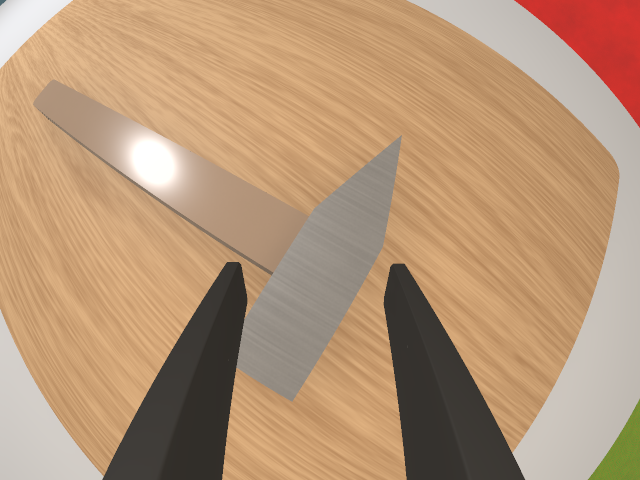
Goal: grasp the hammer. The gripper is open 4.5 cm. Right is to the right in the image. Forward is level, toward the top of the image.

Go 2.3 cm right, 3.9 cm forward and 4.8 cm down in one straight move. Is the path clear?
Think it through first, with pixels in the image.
Path of the gripper's tip: (315, 282) to (362, 218)
Height above the table: 4.6 cm to -0.2 cm
After 1.3 cm, a finger hits the hammer at (266, 284).
Answer: No.
